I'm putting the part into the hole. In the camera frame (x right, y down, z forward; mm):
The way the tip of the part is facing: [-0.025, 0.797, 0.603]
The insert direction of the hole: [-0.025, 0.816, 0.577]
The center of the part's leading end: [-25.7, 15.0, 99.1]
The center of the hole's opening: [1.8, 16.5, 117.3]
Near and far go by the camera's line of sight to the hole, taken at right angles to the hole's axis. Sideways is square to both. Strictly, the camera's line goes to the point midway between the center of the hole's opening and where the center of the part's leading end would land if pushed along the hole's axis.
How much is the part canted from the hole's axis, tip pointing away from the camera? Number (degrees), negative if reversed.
+2

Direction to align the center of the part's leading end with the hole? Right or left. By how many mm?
right, 29.4 mm

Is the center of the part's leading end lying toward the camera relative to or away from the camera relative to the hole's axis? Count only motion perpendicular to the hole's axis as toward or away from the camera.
toward
